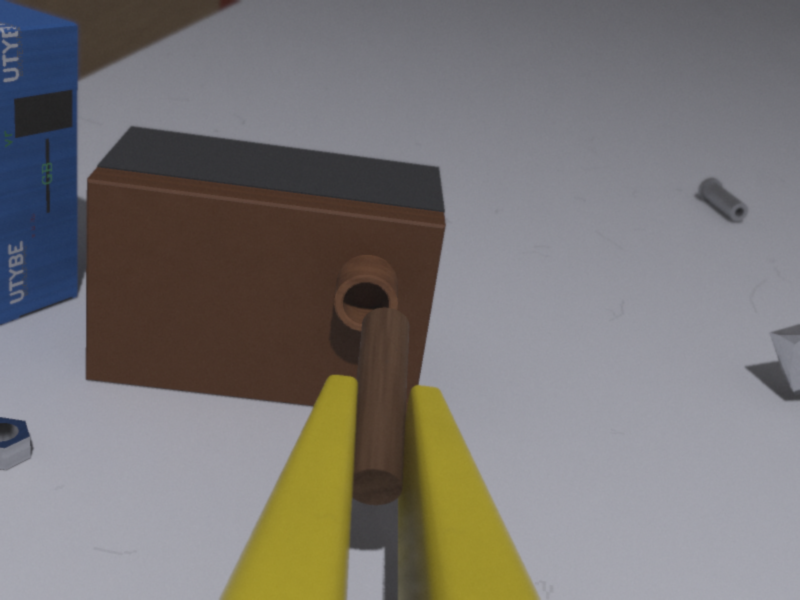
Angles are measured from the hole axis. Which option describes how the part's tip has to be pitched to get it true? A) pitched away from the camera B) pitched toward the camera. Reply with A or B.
A

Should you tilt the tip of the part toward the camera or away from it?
away

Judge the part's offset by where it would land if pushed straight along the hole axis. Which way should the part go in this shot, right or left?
It should go left.

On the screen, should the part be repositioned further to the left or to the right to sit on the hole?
It should be repositioned further to the left.

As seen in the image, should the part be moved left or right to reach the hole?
Left

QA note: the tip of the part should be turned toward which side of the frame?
Left

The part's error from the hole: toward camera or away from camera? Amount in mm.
Toward camera, 2 mm.

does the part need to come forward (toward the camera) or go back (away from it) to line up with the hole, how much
back, 2 mm

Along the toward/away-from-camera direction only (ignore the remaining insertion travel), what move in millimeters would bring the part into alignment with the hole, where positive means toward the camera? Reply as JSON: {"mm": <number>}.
{"mm": -2}
